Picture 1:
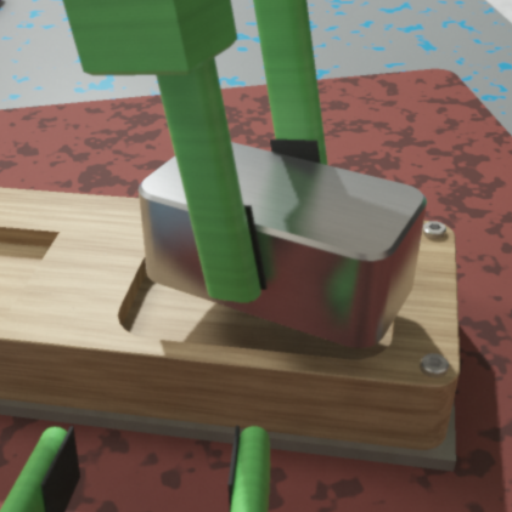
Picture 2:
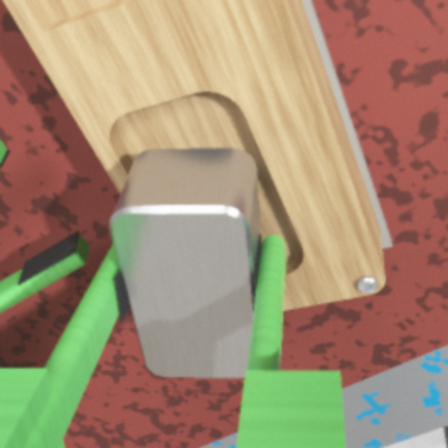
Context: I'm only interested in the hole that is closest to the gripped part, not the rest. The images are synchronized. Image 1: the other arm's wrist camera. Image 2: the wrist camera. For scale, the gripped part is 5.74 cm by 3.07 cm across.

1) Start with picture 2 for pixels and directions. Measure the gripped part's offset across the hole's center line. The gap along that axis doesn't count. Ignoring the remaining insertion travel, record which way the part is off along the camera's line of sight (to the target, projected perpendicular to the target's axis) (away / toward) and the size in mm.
Away, 5.7 mm
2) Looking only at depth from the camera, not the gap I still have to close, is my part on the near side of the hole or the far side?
It's on the far side.
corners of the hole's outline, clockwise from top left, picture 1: (151, 239), (397, 261), (391, 363), (106, 333)
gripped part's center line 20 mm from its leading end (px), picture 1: (280, 204)
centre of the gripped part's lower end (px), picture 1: (278, 279)
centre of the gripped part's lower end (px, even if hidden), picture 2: (204, 235)
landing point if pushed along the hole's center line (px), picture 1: (278, 304)
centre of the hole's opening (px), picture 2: (211, 200)
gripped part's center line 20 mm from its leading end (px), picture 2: (193, 292)
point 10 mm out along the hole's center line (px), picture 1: (258, 262)
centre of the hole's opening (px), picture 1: (259, 295)
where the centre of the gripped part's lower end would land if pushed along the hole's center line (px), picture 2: (209, 216)
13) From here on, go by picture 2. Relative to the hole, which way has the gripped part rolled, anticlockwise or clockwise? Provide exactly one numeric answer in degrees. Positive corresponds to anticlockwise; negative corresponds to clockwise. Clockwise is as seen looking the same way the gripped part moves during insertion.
-17
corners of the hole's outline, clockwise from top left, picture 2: (96, 121), (230, 82), (312, 269), (196, 293)
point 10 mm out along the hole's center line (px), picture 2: (205, 224)
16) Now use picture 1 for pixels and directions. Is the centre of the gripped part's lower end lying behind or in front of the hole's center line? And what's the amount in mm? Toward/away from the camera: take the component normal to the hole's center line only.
in front, 3.6 mm
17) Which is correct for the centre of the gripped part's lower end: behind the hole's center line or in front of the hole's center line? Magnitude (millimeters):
in front, 3.6 mm
